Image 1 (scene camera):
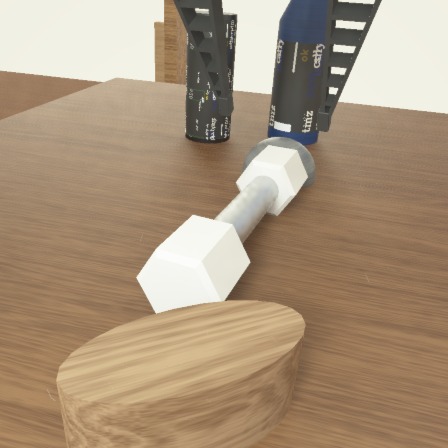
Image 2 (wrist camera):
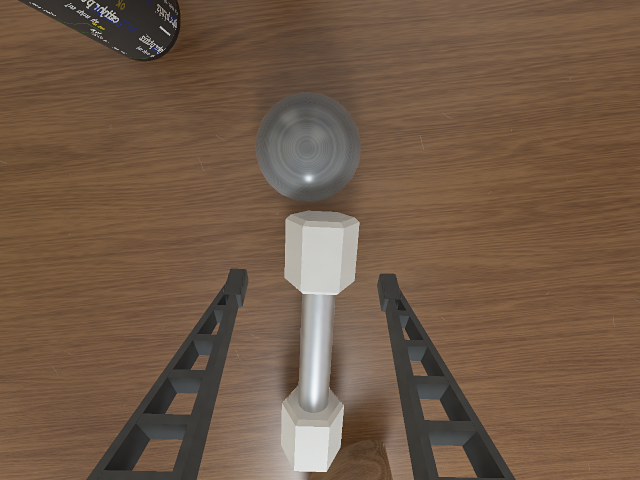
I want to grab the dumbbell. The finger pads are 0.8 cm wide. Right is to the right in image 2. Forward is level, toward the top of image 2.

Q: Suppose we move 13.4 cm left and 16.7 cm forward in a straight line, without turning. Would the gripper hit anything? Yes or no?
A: Yes
